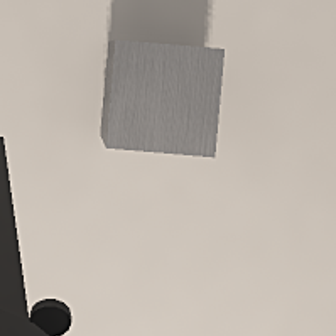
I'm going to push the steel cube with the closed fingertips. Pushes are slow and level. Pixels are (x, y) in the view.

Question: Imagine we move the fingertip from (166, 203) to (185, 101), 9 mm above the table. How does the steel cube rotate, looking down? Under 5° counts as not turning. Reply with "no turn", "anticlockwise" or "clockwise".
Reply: anticlockwise
